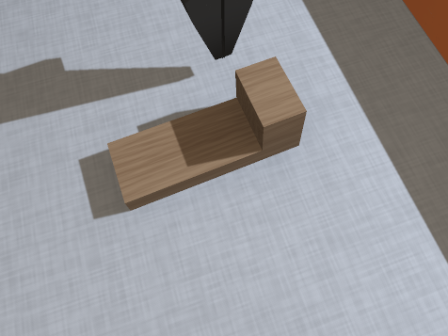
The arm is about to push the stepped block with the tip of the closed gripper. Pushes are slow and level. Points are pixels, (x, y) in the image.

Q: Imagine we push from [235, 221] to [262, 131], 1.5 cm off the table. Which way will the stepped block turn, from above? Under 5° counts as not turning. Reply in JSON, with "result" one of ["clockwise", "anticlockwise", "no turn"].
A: {"result": "anticlockwise"}
